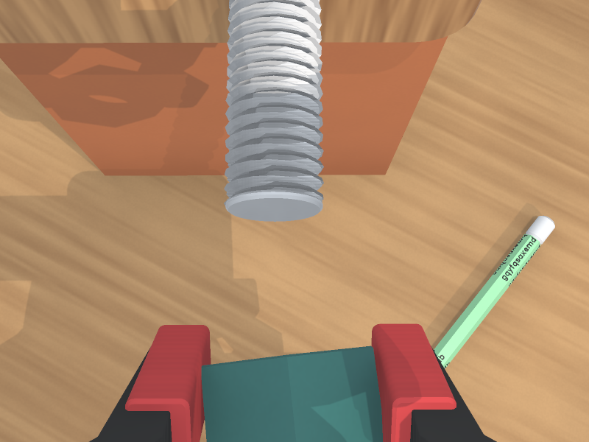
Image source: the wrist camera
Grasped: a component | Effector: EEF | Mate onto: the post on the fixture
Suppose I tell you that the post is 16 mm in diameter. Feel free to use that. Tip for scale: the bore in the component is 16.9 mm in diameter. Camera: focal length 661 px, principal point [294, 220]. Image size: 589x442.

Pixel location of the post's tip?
[274, 210]
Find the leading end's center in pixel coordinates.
[287, 356]
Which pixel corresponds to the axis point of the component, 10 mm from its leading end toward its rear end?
[294, 421]
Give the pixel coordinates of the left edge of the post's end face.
[228, 210]
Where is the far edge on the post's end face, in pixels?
[274, 221]
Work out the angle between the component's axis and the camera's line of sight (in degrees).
89°
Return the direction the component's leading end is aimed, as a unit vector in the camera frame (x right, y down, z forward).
[-0.11, -0.97, 0.21]
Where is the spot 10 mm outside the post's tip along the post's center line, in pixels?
[274, 273]
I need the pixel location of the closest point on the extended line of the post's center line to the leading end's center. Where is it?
[273, 354]
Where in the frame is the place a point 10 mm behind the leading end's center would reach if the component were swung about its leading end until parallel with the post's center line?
[287, 422]
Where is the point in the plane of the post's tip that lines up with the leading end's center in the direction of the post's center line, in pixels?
[286, 219]
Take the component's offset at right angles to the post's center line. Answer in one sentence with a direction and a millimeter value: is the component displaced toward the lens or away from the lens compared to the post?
It is displaced 6.1 mm away from the lens.
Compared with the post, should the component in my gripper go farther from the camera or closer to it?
It should go closer to the camera.
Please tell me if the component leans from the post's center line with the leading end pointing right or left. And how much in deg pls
left, 6°
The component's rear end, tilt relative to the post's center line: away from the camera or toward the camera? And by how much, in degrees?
away, 1°
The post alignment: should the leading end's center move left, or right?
left
